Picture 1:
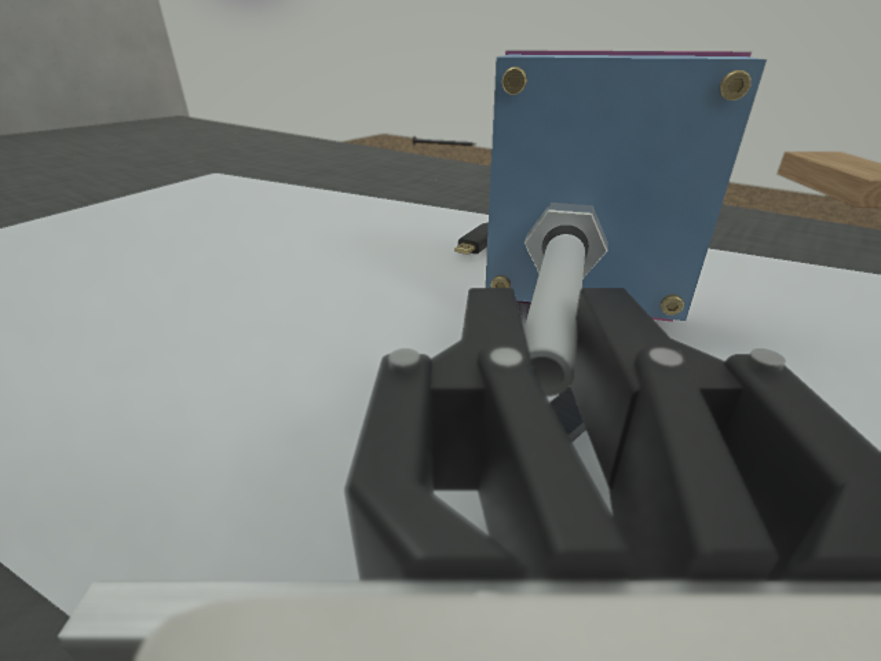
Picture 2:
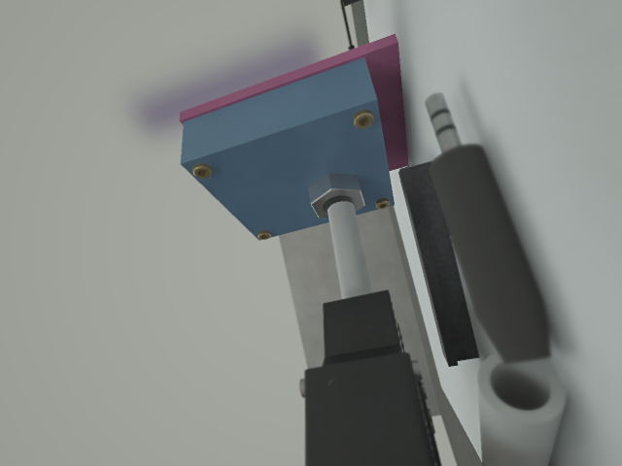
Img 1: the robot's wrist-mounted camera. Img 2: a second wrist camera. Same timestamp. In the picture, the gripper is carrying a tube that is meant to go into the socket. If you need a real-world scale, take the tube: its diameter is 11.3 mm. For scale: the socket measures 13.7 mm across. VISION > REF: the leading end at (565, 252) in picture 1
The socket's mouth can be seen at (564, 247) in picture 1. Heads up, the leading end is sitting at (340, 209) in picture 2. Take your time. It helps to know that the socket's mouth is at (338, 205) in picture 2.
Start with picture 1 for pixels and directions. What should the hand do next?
It's lined up and straight, so guide it straight in.
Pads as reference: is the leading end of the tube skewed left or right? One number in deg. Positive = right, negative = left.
15
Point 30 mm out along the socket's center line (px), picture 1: (556, 290)
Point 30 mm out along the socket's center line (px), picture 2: (350, 270)
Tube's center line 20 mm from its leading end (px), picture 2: (349, 251)
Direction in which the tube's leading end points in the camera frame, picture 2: [-0.12, -0.88, 0.46]
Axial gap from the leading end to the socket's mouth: 2.4 mm
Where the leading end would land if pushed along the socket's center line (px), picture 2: (340, 204)
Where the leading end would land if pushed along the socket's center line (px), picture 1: (565, 249)
